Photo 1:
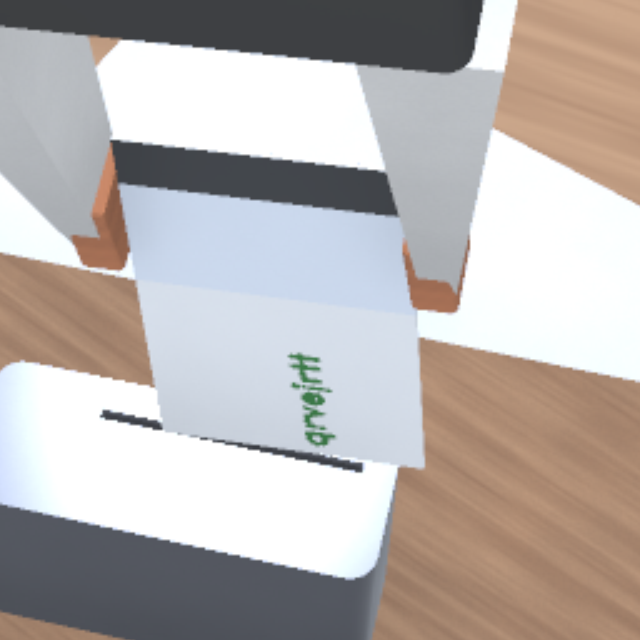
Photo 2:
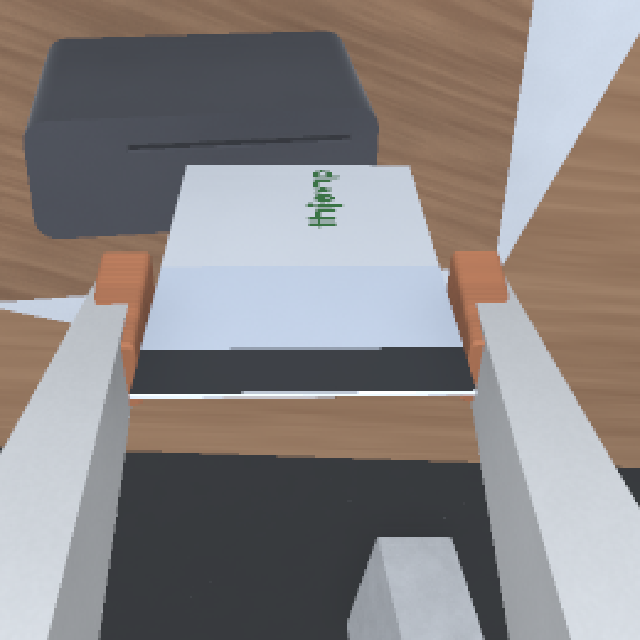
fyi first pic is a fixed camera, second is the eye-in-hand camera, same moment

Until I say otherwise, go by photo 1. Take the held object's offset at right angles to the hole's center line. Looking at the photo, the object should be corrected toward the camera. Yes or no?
No

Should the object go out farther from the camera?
Yes

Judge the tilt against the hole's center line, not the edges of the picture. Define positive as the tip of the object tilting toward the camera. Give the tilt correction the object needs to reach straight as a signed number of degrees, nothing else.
-7

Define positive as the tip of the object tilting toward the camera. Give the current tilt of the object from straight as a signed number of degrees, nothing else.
7

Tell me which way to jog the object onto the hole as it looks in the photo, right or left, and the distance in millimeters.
Left, 12 millimeters

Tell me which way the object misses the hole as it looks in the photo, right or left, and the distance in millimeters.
Right, 12 millimeters

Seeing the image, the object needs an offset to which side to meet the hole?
The left

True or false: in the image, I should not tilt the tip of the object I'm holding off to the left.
False

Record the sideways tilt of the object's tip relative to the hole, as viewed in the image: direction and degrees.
Right, 5°

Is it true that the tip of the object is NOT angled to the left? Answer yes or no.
yes
